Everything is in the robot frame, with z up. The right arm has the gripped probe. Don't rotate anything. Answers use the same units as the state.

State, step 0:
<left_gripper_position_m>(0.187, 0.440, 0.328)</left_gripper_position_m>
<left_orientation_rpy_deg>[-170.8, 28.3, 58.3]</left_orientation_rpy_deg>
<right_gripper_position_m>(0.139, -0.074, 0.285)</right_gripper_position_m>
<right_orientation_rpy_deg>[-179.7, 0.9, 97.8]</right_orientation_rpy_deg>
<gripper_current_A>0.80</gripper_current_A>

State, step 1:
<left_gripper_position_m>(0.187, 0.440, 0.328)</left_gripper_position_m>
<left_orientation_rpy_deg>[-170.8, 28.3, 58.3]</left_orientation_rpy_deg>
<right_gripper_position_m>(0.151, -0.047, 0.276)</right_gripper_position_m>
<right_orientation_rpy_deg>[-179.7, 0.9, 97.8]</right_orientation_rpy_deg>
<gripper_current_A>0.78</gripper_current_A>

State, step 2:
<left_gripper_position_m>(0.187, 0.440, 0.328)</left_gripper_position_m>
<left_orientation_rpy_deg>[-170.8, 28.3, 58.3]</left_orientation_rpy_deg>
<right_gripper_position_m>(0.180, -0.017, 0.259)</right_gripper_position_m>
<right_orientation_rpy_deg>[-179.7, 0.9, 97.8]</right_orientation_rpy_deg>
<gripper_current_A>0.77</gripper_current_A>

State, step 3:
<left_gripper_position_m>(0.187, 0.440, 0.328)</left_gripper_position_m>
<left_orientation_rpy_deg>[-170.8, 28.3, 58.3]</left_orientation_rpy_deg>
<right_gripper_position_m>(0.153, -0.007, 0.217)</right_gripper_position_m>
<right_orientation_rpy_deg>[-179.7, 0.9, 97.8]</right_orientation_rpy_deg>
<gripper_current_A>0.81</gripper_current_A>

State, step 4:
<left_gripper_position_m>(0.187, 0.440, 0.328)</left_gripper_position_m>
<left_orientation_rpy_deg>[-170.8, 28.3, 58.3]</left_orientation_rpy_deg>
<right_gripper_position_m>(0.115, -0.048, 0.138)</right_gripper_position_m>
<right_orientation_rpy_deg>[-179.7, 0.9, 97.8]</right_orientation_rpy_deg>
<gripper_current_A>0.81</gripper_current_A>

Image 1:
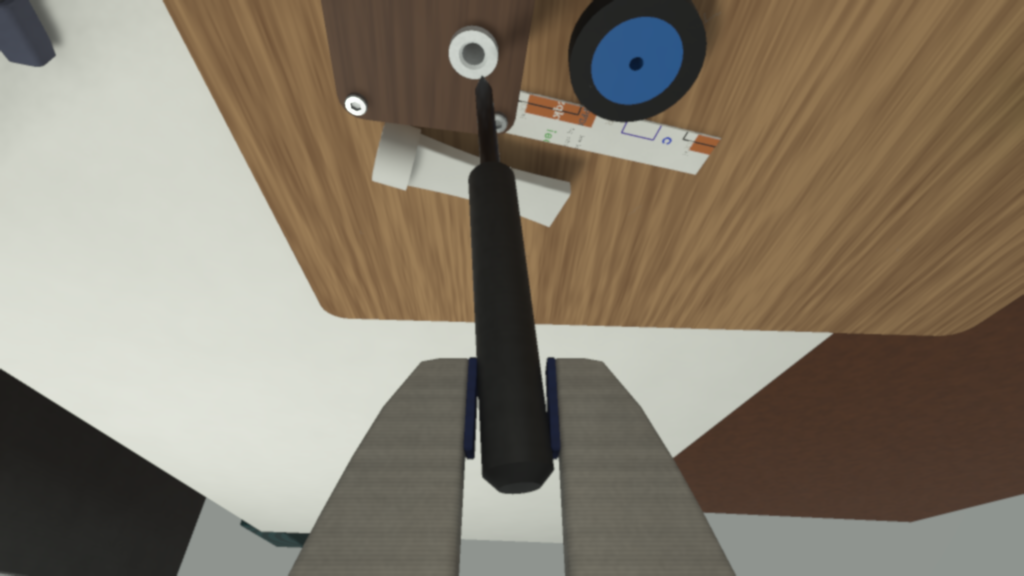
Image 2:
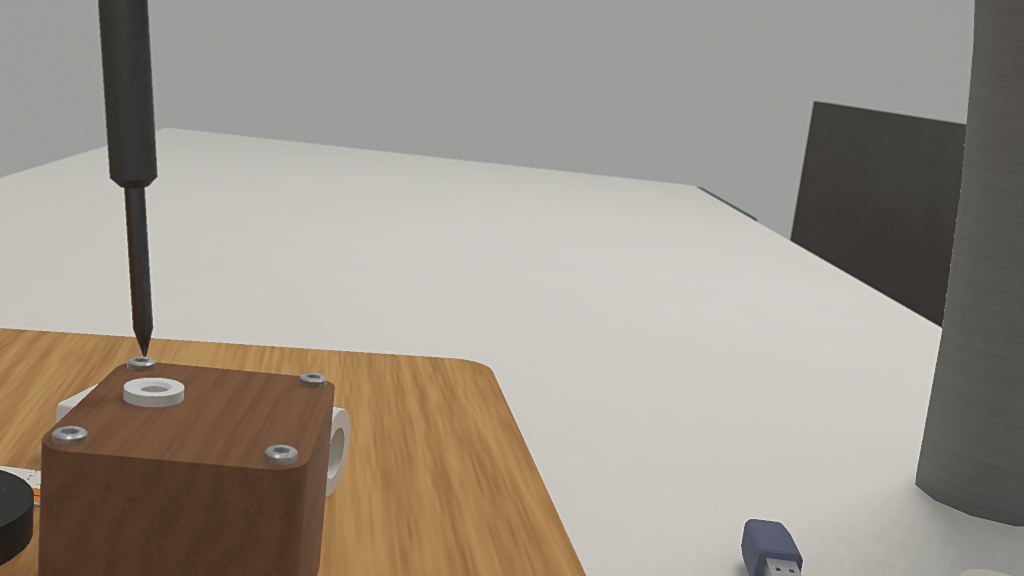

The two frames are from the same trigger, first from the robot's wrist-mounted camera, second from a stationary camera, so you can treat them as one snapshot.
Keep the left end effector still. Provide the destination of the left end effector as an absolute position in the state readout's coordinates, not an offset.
(0.187, 0.440, 0.328)
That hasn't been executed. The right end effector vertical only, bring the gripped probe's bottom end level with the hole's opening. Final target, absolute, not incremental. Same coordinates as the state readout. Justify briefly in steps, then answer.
Now at (0.115, -0.048, 0.138)
Move by (0.000, 0.000, -0.006)
x: 0.115 + 0.000 = 0.115
y: -0.048 + 0.000 = -0.048
z: 0.138 - 0.006 = 0.132
Answer: (0.115, -0.048, 0.132)
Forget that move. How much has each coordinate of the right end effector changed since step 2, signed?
(-0.065, -0.031, -0.121)
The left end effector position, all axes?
(0.187, 0.440, 0.328)
